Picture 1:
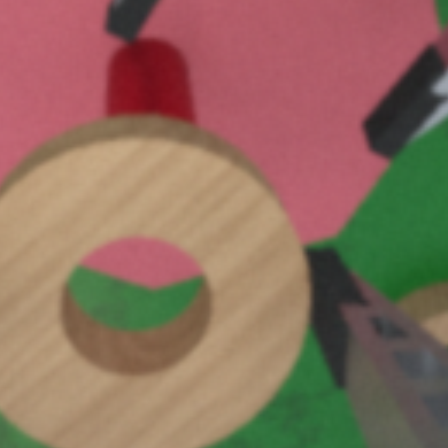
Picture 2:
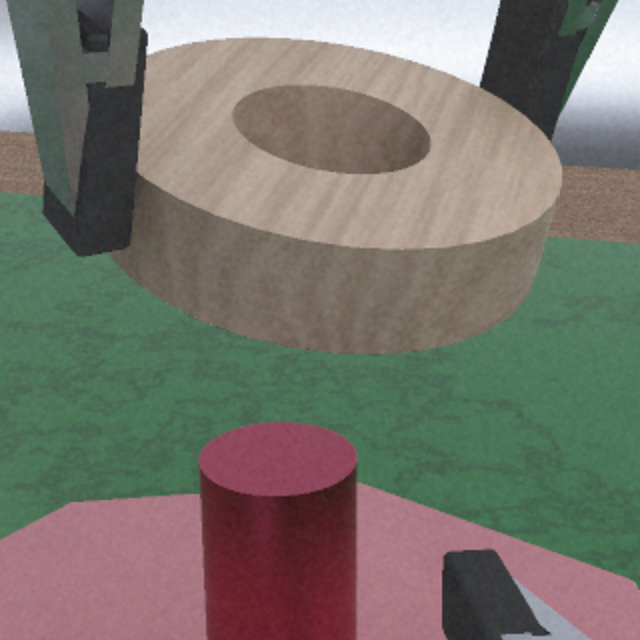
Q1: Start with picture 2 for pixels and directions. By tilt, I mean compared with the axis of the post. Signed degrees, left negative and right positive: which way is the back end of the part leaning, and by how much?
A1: +9°

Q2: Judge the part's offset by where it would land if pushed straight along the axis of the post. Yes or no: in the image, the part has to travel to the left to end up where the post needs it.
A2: Yes

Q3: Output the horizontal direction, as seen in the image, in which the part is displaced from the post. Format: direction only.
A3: right

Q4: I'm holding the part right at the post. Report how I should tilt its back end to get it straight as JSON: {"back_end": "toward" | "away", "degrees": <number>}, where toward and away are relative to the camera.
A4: {"back_end": "away", "degrees": 14}

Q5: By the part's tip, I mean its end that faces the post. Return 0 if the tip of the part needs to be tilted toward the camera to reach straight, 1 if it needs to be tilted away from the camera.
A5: 0

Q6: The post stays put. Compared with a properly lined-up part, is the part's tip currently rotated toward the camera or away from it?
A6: The tip is rotated 14° away from the camera.
